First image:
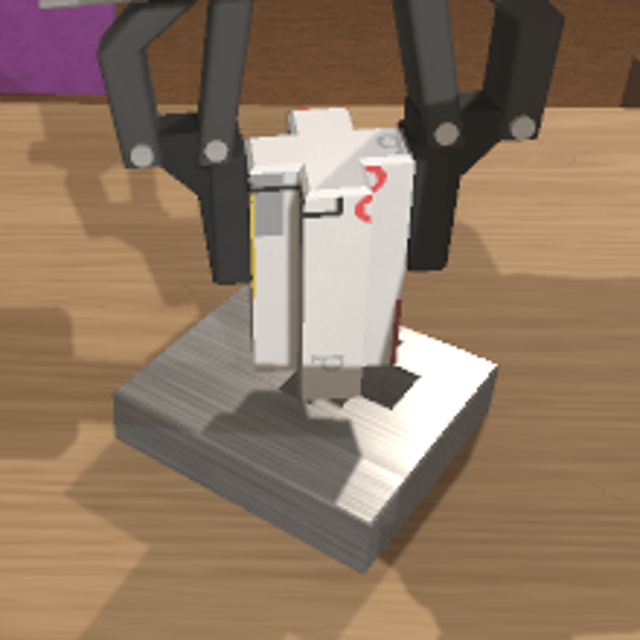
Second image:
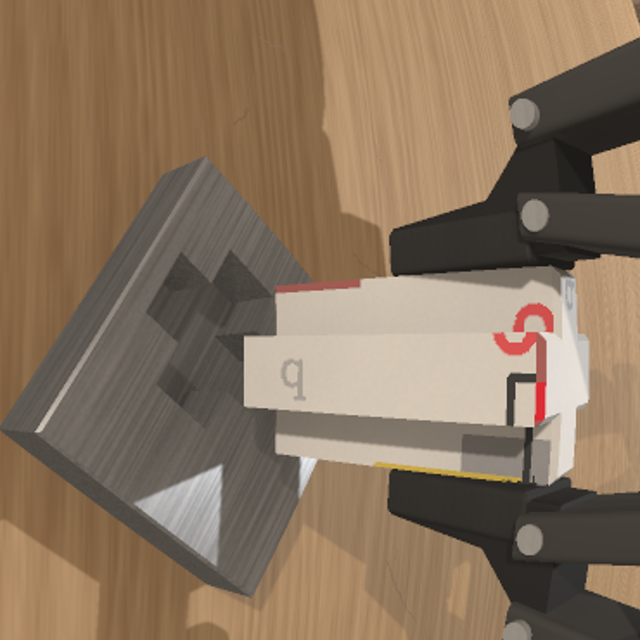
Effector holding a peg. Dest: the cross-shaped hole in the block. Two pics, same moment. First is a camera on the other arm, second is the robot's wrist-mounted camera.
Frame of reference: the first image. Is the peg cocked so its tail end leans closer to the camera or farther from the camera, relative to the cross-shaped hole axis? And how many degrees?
Closer, 5°
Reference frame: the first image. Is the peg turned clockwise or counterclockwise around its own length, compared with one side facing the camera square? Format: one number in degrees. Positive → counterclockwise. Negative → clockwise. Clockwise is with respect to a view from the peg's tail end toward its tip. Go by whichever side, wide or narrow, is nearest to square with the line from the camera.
+9
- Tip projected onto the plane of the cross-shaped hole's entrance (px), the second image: (252, 371)
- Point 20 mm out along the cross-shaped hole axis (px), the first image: (349, 301)
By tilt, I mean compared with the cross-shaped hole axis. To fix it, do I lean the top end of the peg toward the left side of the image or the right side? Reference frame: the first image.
Right side
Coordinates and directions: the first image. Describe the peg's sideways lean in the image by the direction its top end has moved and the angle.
Left, 3°
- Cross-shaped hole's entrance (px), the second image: (219, 337)
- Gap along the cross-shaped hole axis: 11.6 mm
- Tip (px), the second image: (291, 368)
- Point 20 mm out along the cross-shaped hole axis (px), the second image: (290, 328)
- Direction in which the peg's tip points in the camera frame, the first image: [0.08, 0.77, 0.63]
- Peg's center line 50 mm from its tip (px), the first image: (326, 180)
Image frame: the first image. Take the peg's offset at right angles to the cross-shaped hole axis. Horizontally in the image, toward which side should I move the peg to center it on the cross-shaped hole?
The right.
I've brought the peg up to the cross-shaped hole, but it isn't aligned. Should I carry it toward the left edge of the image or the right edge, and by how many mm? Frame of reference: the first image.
The right edge, 5.3 mm
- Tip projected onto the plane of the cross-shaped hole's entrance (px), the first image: (317, 389)
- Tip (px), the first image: (321, 352)
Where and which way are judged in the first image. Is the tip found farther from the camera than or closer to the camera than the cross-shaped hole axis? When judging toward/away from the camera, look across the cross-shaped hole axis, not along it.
Closer
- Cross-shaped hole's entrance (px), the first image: (342, 364)
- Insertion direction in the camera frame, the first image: [0.02, 0.82, 0.57]
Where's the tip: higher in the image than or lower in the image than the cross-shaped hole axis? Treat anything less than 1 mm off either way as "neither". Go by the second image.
Lower
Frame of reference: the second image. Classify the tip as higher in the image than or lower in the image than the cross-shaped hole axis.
Lower
